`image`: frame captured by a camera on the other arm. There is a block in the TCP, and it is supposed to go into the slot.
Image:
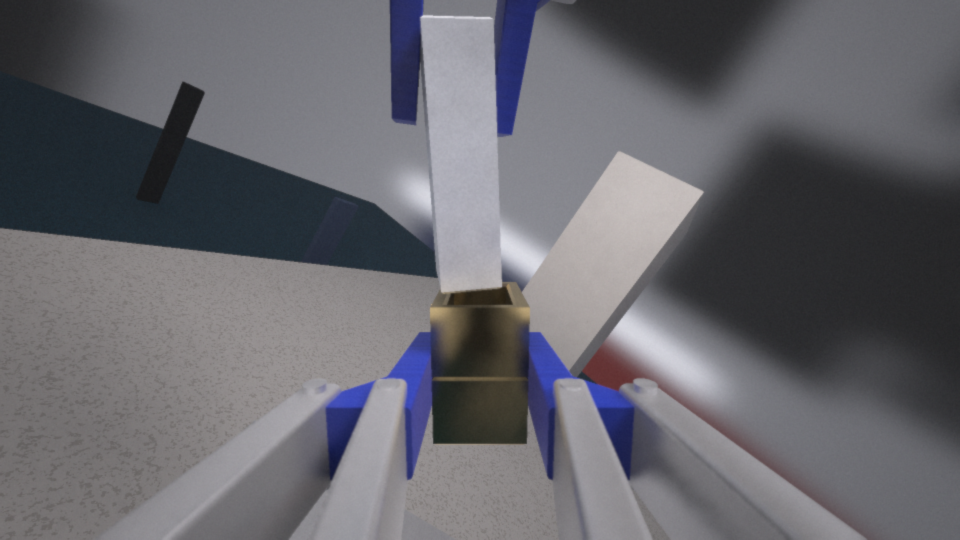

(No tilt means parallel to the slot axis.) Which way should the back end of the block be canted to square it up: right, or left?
It should be canted right.
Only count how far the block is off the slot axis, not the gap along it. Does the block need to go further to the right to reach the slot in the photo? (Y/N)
Y
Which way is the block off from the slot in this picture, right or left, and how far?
Left, 4.6 mm
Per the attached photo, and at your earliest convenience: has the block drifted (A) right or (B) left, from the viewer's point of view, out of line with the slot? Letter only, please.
B
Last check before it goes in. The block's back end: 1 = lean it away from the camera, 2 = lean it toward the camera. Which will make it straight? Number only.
1
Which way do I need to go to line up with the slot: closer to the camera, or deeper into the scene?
Closer to the camera.
